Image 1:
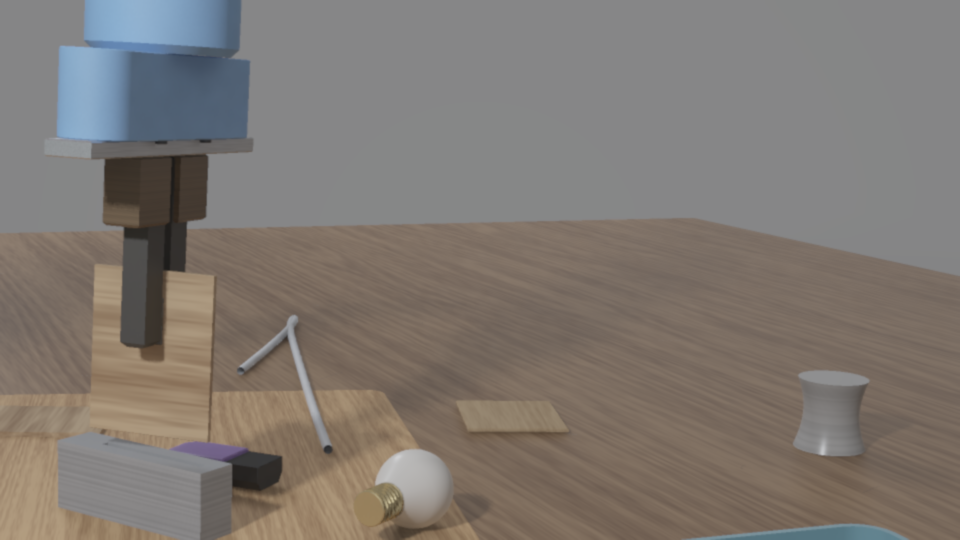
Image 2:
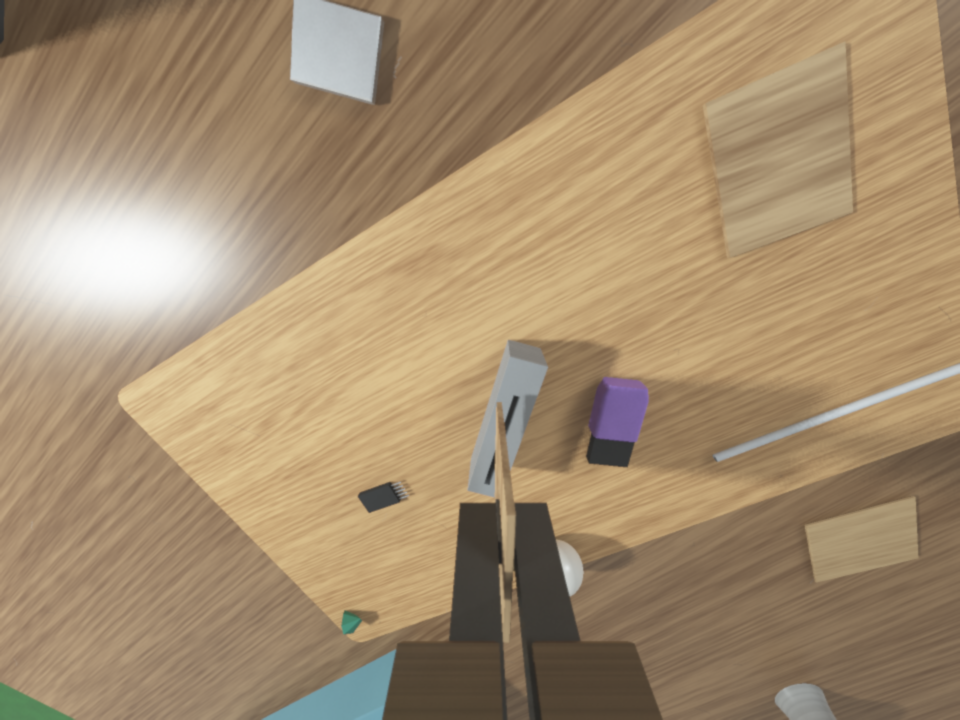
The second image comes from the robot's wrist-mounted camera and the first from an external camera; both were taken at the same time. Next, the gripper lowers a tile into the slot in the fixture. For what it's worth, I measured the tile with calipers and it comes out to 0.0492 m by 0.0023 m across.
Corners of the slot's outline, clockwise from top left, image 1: [101, 444], [107, 442], [205, 465], [199, 466]
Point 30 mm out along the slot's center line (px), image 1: [153, 376]
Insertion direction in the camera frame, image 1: [-0.03, 0.99, 0.15]
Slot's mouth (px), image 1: [152, 454]
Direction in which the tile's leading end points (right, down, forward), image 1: [-0.06, 0.99, 0.11]
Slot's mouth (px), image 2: [501, 442]
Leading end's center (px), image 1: [149, 434]
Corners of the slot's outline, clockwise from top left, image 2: [513, 395], [520, 396], [490, 485], [483, 483]
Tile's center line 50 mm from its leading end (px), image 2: [505, 547]
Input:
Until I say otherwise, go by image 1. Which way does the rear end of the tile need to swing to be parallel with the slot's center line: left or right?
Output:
Left
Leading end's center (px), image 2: [498, 451]
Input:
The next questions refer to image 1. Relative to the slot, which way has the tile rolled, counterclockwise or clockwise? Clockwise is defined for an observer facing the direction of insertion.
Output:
Counterclockwise
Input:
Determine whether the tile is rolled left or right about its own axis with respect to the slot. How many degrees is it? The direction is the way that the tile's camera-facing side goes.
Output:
Right, 15 degrees
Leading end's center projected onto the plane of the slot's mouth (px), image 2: [497, 441]
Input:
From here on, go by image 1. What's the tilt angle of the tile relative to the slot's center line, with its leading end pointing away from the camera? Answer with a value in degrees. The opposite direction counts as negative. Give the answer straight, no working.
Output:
-2
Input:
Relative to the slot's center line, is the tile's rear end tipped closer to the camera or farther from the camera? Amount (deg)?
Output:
Farther, 2 degrees
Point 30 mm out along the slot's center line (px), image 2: [502, 486]
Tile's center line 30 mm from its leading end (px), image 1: [152, 355]
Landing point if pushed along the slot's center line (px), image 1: [149, 455]
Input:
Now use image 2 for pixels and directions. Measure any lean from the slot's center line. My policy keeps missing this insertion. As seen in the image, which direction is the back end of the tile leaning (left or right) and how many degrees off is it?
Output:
Right, 2 degrees
